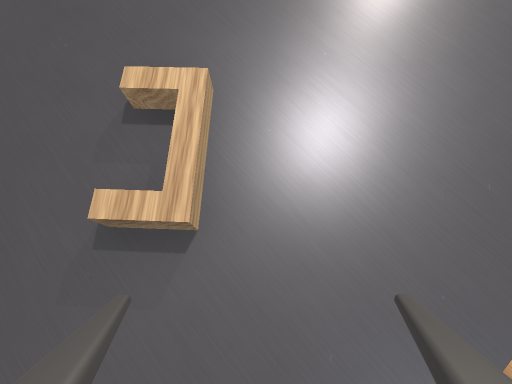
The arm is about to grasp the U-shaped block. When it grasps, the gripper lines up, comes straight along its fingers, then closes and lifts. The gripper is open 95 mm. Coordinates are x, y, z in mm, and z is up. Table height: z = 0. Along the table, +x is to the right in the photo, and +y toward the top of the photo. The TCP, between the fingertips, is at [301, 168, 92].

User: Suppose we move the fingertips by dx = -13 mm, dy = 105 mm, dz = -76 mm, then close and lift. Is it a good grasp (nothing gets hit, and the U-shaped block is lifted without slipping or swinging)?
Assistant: No.
